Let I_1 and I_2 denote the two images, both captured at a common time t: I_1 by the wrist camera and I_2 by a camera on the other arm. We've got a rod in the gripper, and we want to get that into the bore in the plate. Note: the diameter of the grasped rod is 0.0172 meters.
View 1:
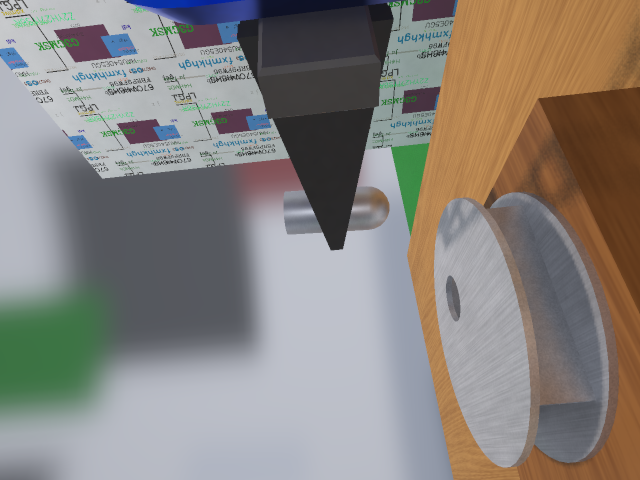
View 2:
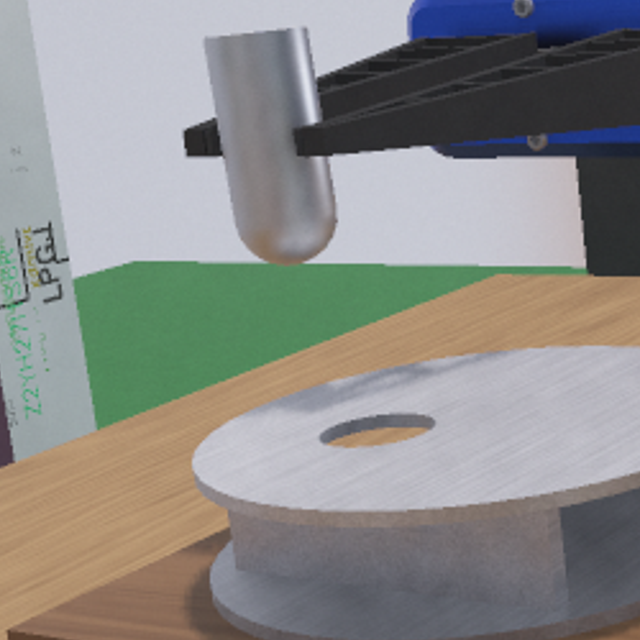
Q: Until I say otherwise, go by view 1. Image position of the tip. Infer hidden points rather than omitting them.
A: (389,206)
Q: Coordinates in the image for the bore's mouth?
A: (452,298)
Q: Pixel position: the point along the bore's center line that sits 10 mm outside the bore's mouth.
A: (427,300)
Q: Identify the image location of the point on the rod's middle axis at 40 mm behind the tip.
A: (288,213)
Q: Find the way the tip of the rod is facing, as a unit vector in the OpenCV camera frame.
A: [1.00, -0.06, -0.06]
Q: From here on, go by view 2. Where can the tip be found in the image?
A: (294,263)
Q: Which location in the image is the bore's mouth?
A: (377,429)
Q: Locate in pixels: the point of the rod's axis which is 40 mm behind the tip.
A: (255,34)
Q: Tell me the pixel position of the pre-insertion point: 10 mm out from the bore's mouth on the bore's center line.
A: (369,369)
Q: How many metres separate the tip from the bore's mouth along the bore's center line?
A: 0.022 m
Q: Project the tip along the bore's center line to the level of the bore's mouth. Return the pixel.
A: (310,383)
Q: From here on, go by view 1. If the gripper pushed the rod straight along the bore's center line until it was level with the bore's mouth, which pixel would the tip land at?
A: (444,201)
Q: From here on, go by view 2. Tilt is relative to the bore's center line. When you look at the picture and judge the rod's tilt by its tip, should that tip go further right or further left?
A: The tip should go further left.
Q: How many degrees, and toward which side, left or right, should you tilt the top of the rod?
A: 2 degrees, right
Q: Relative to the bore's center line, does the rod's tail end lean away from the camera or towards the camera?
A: away
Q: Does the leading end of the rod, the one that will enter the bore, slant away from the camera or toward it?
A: toward
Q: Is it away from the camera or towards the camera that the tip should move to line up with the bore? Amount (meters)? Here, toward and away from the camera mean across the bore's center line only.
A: towards, 0.037 m
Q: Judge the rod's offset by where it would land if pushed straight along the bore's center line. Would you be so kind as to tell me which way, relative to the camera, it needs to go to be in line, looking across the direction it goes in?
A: Toward the camera
